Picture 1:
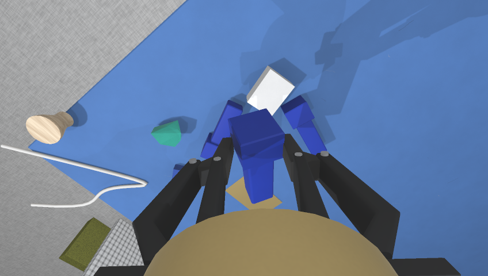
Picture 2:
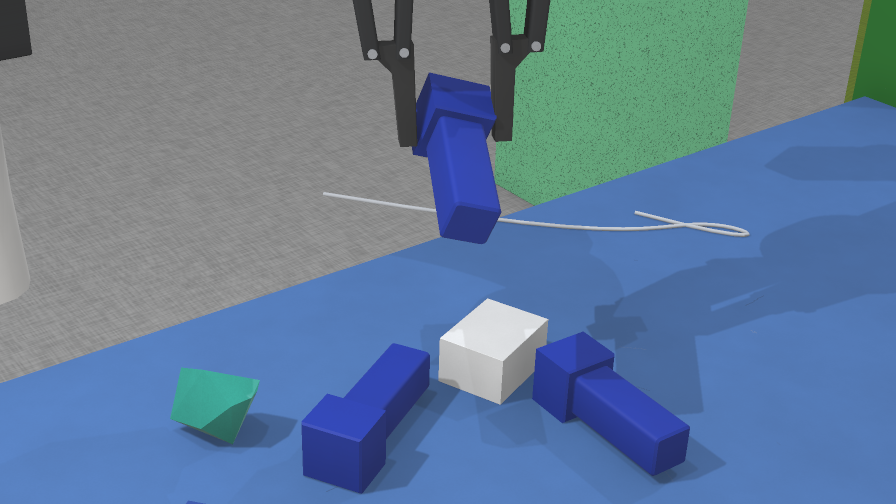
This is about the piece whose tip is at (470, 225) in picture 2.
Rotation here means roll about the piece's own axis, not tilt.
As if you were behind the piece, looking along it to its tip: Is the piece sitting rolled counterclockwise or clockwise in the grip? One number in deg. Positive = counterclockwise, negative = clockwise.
+19
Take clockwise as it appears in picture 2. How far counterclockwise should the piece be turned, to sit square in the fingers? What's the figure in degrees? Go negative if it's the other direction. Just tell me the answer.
+19
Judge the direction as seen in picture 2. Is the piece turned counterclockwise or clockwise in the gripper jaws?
Clockwise
